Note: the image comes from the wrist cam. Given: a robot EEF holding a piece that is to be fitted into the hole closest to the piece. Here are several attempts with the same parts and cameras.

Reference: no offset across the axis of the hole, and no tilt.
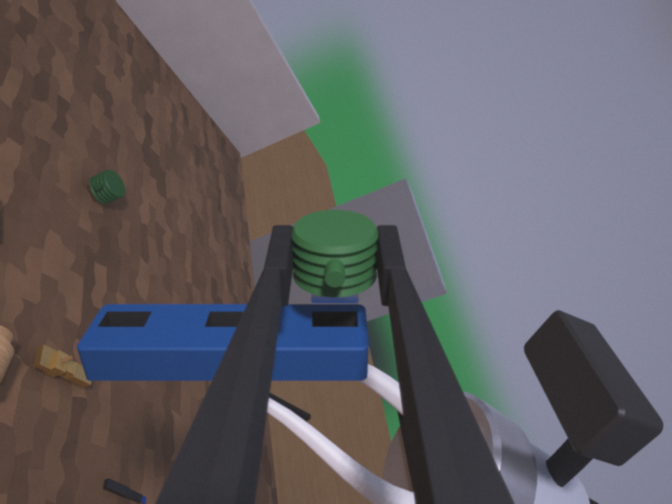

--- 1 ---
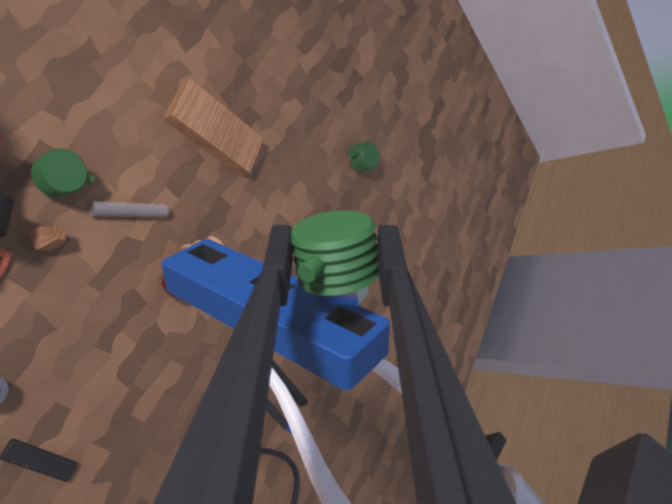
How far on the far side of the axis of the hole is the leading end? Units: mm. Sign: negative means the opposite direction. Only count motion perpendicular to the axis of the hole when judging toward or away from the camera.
4
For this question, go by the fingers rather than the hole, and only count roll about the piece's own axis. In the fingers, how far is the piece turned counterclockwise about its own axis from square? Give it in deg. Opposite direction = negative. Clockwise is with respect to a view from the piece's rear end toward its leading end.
-25.9
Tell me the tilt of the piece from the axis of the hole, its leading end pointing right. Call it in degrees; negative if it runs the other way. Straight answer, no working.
7.8
